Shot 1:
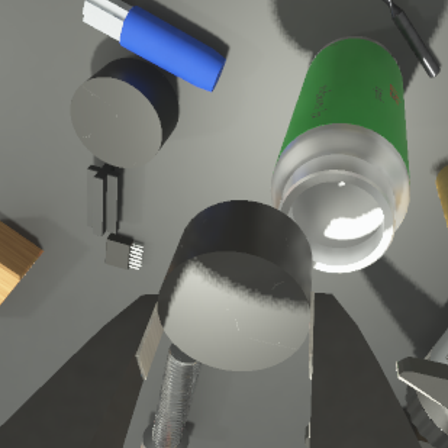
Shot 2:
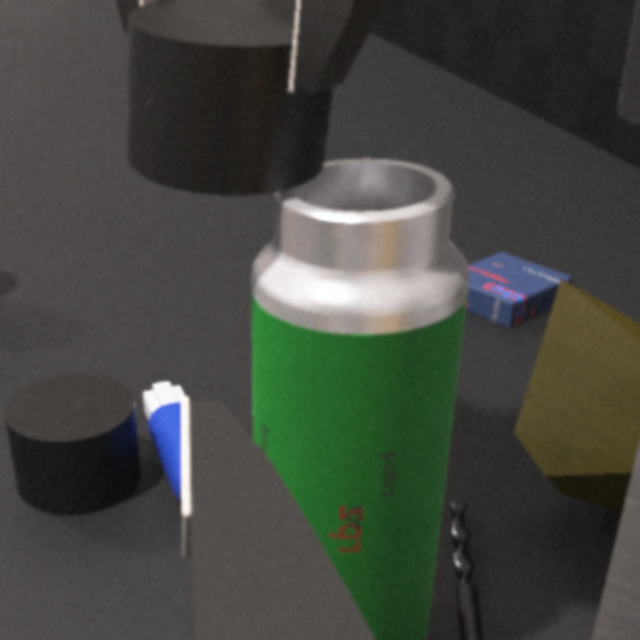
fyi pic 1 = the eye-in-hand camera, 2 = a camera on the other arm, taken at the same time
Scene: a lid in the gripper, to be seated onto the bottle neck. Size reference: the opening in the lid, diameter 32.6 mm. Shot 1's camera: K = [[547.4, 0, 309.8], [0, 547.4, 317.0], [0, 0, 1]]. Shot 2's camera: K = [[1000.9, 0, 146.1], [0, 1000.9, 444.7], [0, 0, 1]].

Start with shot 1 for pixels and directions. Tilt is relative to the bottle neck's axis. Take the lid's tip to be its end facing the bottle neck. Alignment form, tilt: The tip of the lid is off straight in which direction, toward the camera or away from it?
The tip is off straight by 3° away from the camera.
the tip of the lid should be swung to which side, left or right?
right
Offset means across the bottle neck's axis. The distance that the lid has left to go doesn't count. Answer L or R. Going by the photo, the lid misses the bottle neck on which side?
L
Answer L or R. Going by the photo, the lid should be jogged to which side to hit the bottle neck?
R
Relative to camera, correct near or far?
Near
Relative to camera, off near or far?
Far
